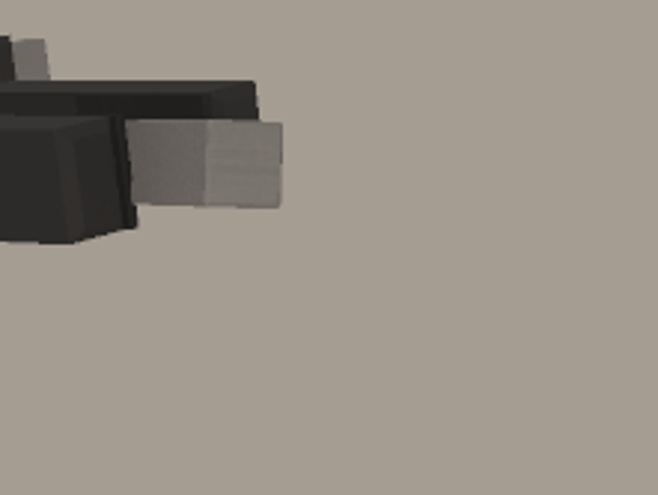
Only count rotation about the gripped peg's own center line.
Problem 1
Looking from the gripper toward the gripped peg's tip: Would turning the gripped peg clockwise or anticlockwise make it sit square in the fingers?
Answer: Clockwise

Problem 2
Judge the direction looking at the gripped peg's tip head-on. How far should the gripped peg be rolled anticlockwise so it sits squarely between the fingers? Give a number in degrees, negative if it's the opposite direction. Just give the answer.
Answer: 13

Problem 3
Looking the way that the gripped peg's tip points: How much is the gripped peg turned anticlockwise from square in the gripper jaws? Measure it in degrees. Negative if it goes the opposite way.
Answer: 13

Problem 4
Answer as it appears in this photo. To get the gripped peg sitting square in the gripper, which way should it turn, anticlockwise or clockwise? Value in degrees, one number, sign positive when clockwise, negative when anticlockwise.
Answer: -13
